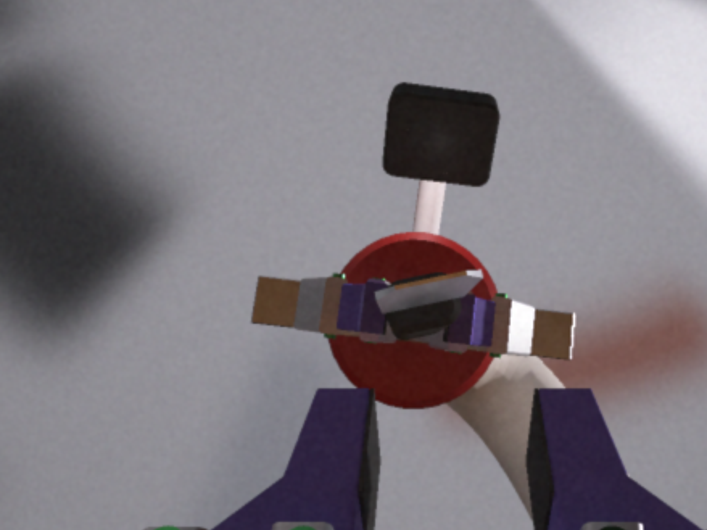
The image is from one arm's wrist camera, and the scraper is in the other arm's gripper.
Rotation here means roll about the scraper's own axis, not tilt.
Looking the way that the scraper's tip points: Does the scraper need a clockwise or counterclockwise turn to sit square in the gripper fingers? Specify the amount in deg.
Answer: Counterclockwise, 19°

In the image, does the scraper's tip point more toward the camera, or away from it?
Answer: Toward

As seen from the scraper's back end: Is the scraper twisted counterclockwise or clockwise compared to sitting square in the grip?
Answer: Clockwise
